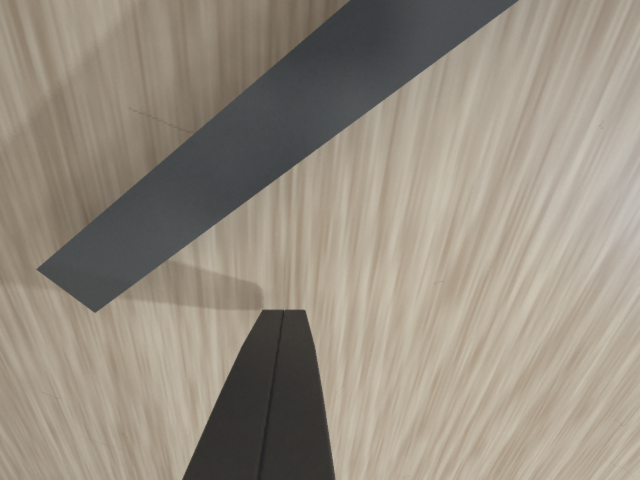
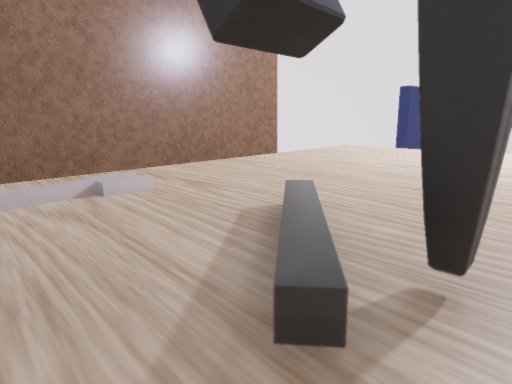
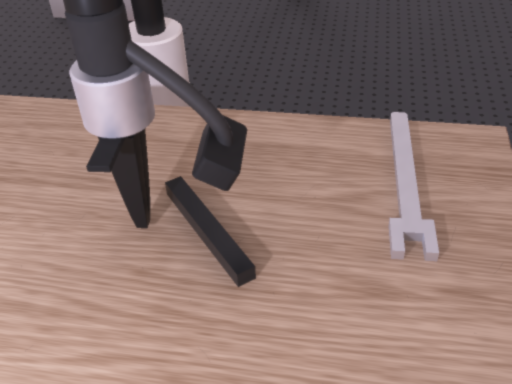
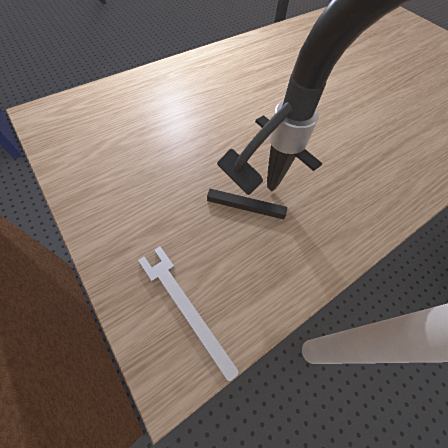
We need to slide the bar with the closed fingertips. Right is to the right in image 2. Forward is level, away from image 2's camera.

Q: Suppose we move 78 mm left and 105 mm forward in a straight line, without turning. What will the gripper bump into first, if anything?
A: The bar
